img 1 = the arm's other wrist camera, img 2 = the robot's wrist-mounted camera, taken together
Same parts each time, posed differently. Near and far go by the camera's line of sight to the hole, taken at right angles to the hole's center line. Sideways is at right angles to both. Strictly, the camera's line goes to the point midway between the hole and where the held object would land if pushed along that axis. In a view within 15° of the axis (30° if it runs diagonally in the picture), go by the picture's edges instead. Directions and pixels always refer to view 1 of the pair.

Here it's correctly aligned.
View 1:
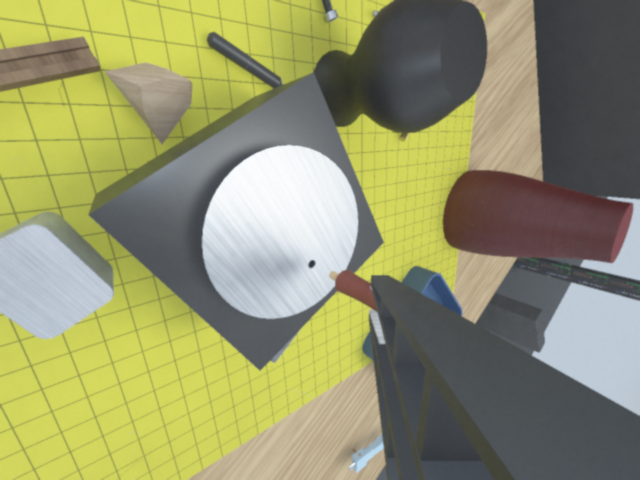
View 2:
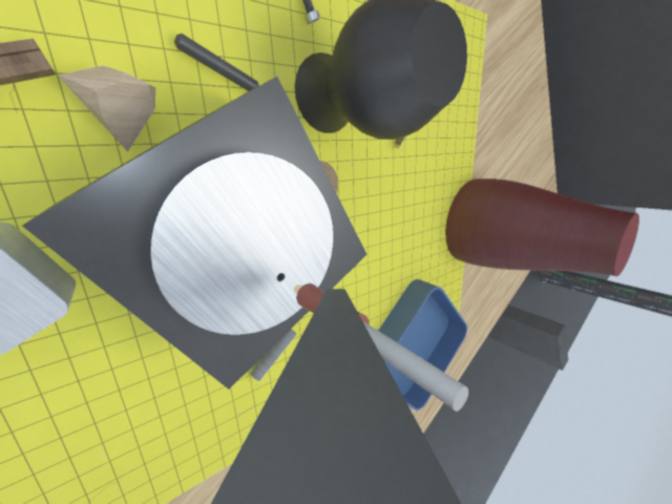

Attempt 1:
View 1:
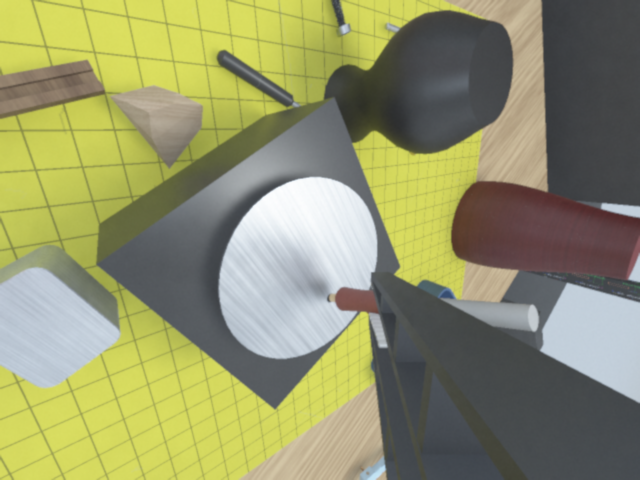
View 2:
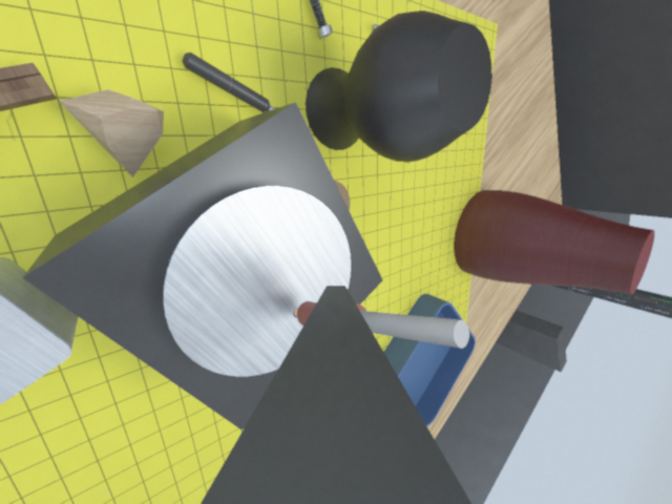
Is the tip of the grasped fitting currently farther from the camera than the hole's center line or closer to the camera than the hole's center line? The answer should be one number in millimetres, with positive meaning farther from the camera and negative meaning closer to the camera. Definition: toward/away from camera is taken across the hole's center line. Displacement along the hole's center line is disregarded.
-2.1
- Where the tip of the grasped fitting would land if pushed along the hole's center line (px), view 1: (328, 295)

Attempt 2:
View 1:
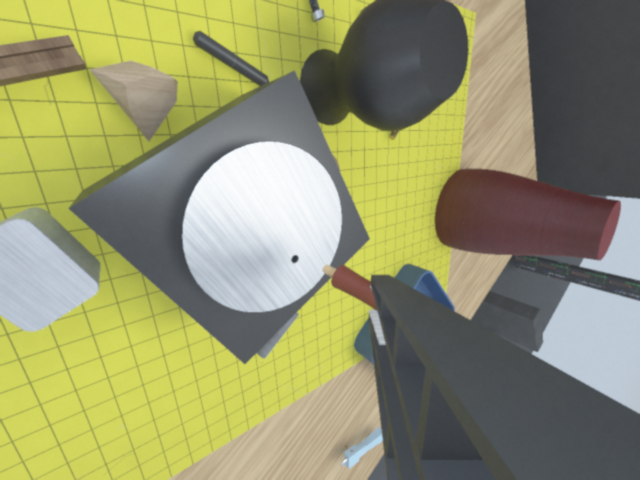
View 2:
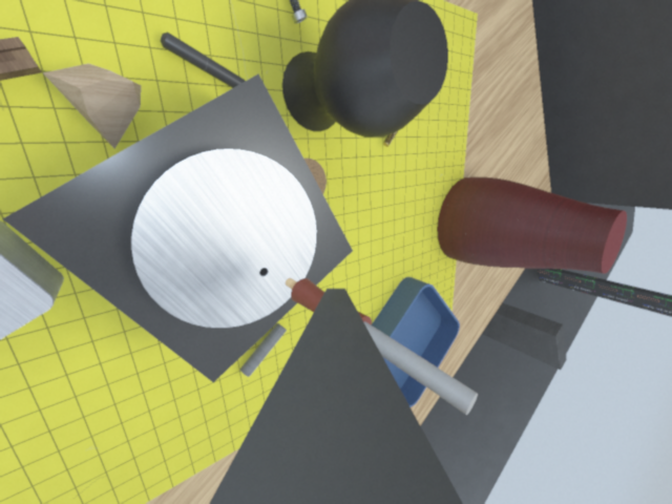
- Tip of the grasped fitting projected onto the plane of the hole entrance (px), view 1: (296, 253)

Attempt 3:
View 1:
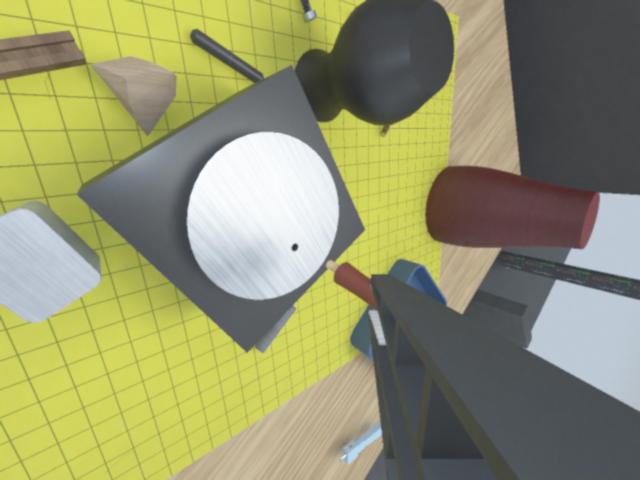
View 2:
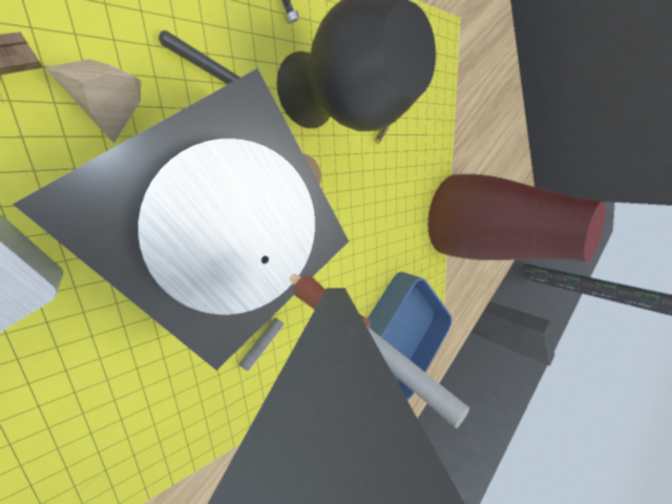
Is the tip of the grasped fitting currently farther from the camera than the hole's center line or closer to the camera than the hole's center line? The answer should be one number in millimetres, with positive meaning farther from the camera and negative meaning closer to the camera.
-0.4
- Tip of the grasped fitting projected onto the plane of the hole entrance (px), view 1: (293, 249)
